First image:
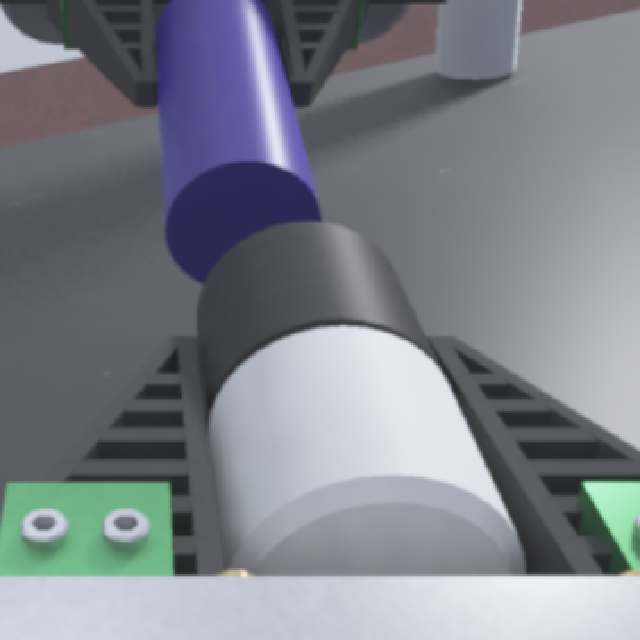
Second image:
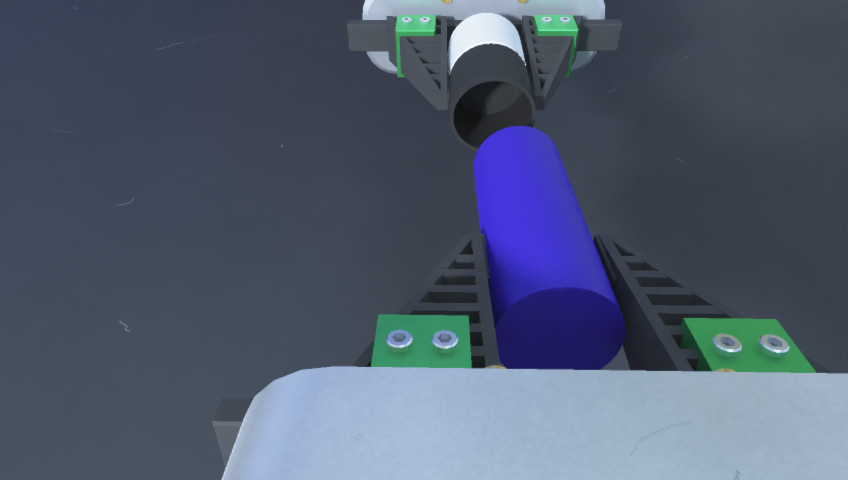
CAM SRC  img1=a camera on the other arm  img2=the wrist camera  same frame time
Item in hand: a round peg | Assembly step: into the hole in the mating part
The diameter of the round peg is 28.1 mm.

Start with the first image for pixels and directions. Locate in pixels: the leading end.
(243, 229)
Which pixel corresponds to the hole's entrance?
(299, 315)
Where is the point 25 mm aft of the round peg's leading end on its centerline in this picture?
(232, 158)
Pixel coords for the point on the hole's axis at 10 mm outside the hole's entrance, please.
(290, 284)
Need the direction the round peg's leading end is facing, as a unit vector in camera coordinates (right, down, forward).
[0.01, 0.64, -0.76]
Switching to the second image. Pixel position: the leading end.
(516, 165)
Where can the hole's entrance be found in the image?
(492, 117)
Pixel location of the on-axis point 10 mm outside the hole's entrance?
(494, 131)
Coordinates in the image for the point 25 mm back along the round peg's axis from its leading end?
(525, 204)
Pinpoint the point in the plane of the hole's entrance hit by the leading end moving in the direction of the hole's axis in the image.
(508, 117)
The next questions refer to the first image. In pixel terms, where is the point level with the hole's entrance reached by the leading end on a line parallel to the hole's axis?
(260, 315)
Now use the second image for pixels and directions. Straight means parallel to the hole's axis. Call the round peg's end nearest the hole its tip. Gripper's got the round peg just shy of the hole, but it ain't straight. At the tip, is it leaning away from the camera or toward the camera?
Away
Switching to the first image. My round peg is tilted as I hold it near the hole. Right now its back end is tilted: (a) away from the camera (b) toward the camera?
b
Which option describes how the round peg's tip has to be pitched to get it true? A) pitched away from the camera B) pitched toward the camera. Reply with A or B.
B
